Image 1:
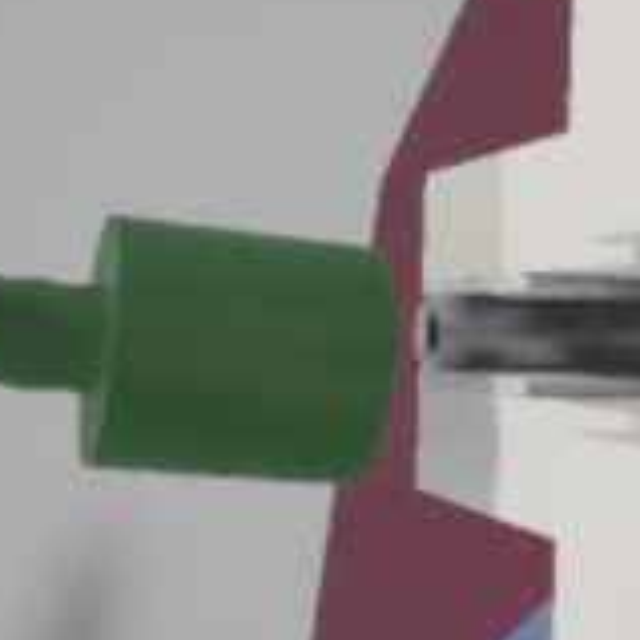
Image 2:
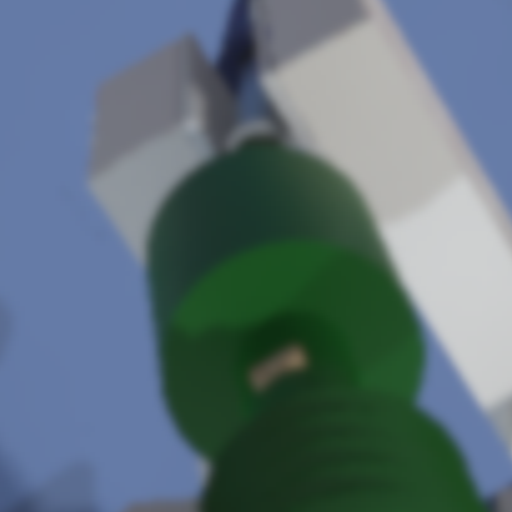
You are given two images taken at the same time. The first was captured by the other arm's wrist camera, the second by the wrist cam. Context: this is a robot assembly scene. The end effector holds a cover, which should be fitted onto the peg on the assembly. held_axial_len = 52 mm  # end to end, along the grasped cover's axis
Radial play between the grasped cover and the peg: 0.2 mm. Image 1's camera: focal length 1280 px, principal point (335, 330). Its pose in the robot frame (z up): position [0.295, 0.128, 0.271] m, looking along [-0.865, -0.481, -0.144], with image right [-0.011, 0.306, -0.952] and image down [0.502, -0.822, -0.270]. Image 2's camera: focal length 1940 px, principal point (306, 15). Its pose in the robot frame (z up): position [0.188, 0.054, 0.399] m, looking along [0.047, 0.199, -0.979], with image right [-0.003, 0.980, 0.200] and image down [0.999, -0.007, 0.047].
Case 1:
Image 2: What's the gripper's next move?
Tilt the cover's tail end 9° left and 5° toward the camera, pivoting on its leading end. Move the cover 1 mm left and 6 mm toward the camera. Then slide it straight on.
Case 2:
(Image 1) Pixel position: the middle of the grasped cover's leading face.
(356, 366)
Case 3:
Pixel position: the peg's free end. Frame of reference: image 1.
(421, 331)
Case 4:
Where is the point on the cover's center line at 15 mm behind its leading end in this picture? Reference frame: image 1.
(159, 346)
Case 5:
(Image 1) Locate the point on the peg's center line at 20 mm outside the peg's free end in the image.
(169, 323)
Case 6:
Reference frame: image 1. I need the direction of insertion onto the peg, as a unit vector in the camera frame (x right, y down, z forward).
[0.99, 0.03, 0.15]
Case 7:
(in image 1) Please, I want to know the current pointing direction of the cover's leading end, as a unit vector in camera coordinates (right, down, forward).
[0.95, 0.10, 0.30]
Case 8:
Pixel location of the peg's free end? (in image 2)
(260, 160)
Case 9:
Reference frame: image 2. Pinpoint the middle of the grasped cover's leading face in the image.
(262, 254)
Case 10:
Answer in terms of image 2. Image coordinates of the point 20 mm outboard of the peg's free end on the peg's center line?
(251, 231)
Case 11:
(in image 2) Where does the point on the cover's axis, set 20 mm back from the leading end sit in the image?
(295, 369)
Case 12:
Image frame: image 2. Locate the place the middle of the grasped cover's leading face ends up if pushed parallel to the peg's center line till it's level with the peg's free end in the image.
(264, 232)
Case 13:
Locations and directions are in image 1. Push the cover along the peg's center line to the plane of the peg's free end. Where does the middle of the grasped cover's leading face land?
(434, 368)
